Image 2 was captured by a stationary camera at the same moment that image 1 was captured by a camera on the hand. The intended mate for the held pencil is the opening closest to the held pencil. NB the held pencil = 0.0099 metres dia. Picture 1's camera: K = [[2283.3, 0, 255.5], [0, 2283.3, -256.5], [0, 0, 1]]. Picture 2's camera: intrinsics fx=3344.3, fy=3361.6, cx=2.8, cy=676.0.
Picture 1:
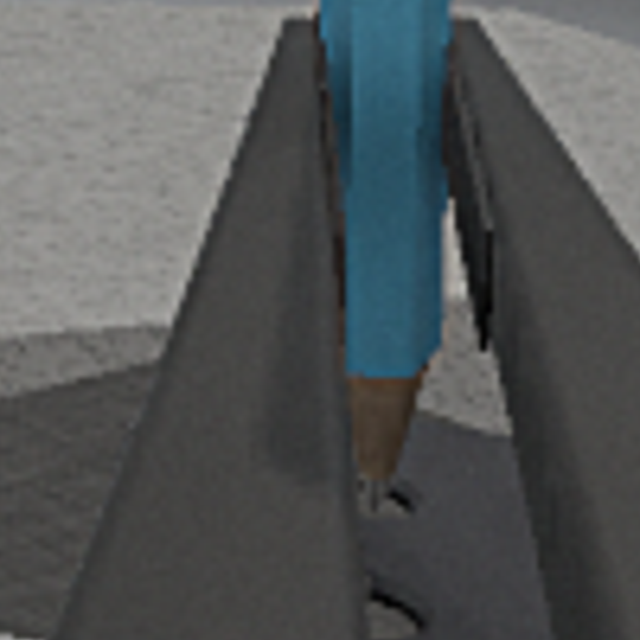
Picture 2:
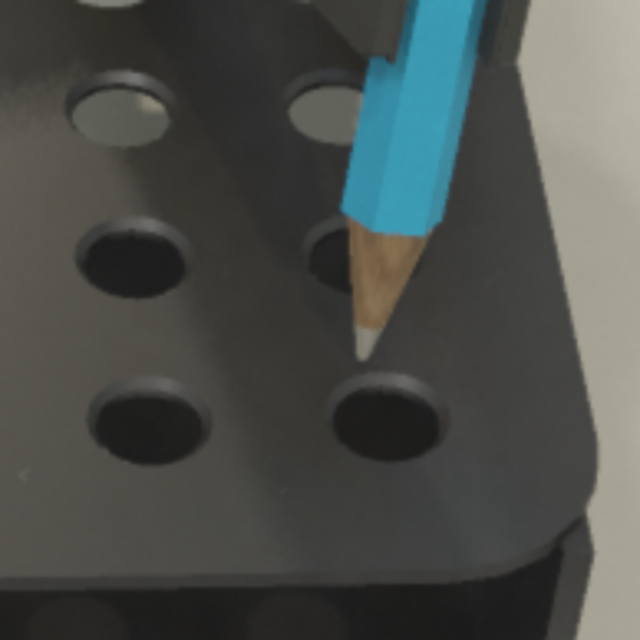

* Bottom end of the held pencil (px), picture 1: (376, 508)
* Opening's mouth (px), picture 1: (352, 489)
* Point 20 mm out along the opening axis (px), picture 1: (385, 258)
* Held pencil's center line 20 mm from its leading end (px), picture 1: (380, 296)
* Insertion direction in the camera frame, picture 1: [-0.14, 0.99, 0.04]
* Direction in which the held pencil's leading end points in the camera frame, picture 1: [0.00, 0.95, 0.32]
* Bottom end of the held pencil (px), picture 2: (362, 357)
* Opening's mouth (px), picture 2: (387, 416)
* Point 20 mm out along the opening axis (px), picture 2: (408, 264)
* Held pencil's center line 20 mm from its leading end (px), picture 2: (400, 172)
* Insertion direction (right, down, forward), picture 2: [-0.01, 0.65, 0.76]
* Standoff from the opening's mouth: 1 mm
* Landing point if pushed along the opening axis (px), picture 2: (361, 366)
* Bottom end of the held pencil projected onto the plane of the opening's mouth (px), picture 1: (374, 523)

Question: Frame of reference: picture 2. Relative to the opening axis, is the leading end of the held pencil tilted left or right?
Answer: Left

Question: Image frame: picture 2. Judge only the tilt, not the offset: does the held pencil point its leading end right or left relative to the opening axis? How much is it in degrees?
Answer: 4 degrees left

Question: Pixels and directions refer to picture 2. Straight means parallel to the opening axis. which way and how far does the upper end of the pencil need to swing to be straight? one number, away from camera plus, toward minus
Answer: -18°

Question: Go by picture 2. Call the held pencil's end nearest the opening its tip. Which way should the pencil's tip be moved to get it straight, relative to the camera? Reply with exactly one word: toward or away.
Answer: away

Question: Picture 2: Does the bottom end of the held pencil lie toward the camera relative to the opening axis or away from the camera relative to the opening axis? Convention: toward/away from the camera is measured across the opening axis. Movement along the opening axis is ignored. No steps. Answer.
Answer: Away

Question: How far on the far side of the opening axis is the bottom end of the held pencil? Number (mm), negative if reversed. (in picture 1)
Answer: -7

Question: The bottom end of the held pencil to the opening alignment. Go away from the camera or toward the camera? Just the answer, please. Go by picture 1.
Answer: Away

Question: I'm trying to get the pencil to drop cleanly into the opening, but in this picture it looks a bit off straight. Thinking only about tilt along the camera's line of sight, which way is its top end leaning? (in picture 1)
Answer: Toward the camera

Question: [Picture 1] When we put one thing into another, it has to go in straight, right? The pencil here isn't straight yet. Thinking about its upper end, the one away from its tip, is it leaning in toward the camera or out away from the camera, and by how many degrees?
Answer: In toward the camera, 17 degrees.

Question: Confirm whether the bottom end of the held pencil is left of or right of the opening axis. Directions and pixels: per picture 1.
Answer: Right

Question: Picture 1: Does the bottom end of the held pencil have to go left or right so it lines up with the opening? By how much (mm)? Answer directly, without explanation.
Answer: 2 mm left
